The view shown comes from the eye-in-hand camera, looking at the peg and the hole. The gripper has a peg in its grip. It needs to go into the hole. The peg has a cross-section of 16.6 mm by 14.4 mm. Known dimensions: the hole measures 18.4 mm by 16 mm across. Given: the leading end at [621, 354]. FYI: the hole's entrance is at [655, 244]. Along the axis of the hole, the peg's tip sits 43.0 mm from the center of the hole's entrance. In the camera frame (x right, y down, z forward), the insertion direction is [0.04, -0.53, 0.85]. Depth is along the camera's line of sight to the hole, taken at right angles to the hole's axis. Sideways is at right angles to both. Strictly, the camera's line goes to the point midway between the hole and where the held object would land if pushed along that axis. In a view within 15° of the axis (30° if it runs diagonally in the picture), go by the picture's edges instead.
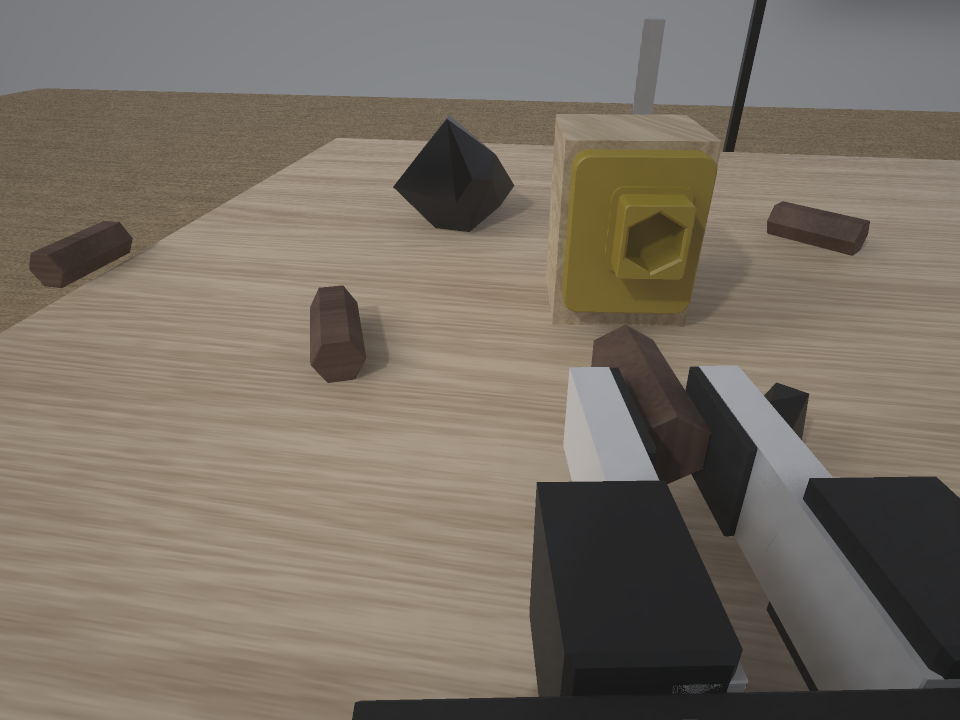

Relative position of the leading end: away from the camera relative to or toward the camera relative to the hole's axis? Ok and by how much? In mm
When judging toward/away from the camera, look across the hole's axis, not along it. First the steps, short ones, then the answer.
Leading end at [621, 354], hole at [655, 244]
Gap along the axis ≈ 43.0 mm
Pushed straight in, it lands at [598, 280]
Its miss has a component of 10.6 px away from the camera
Scale that way ≈ 3.01 px/mm
Offset = 10.6 / 3.01 = 3.5 mm
Answer: 3.5 mm away
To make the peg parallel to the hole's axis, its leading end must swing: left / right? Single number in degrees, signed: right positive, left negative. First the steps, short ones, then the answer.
Leading end at [621, 354]
30 mm back along its center line: [655, 423]
If it were straight, that would be at [644, 432]
The difference has a component of 13.6 px right
At about 5.08 px/mm, that's 13.6 / 5.08 = 2.7 mm
Its back end leans asin(2.7 / 30) = 5° that way, so its leading end points left
Answer: 5
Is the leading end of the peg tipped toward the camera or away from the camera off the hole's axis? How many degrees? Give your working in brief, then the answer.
Leading end at [621, 354]
30 mm back along its center line: [655, 423]
If it were straight, that would be at [644, 432]
The difference has a component of 4.2 px toward the camera
At about 3.89 px/mm, that's 4.2 / 3.89 = 1.1 mm
Its back end leans asin(1.1 / 30) = 2° that way, so its leading end points away from the camera
Answer: 2 degrees away
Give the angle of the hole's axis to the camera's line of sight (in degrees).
25
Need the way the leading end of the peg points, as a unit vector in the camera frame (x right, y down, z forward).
[-0.02, -0.47, 0.88]
